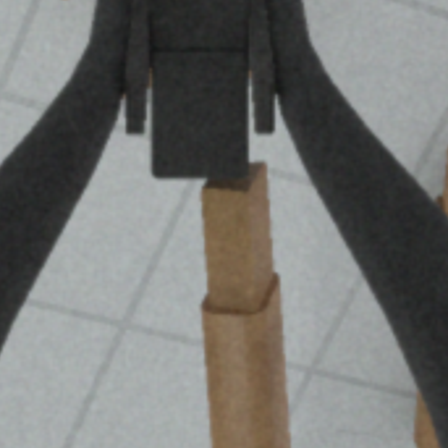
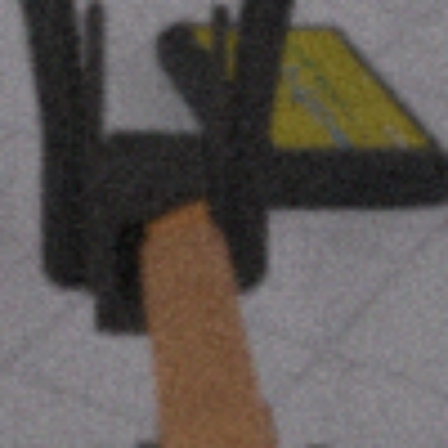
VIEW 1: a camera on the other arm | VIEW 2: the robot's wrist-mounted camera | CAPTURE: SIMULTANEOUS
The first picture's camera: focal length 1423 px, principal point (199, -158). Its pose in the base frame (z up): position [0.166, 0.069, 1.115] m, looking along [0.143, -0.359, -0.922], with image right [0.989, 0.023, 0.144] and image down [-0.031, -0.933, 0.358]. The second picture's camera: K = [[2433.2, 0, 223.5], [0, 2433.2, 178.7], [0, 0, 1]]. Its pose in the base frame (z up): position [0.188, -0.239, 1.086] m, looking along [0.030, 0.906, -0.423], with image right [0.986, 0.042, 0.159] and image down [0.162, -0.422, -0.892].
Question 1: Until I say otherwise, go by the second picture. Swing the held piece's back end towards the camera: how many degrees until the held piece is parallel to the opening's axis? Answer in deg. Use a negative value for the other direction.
-4
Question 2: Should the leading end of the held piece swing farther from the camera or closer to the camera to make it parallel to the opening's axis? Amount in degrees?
Closer, 4°
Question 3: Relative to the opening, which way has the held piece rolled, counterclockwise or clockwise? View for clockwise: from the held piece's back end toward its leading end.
Counterclockwise
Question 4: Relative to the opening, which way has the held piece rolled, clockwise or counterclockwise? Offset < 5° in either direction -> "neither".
Counterclockwise
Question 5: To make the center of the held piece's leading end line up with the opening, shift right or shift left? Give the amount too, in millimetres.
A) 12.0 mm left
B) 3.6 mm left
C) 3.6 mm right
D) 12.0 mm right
B
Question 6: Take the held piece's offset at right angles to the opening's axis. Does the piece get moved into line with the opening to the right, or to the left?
left
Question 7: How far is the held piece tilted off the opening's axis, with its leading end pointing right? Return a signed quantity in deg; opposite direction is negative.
-3
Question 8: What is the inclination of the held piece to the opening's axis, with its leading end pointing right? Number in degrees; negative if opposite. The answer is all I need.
-3
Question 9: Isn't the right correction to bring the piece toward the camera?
No
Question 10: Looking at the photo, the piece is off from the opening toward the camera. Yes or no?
Yes
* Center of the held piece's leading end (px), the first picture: (232, 175)
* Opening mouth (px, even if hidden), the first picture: (199, 152)
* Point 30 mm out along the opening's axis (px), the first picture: (201, 387)
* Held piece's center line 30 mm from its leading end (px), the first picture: (249, 418)
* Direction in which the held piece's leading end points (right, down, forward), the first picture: [-0.07, -0.99, -0.13]
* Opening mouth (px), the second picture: (148, 262)
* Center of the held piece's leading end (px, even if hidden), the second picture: (186, 255)
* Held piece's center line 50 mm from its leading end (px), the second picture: (212, 402)
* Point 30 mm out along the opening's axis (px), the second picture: (134, 360)
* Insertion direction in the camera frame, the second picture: [0.01, -0.25, 0.97]
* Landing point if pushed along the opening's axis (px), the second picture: (187, 249)
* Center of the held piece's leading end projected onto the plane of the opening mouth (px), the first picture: (232, 157)
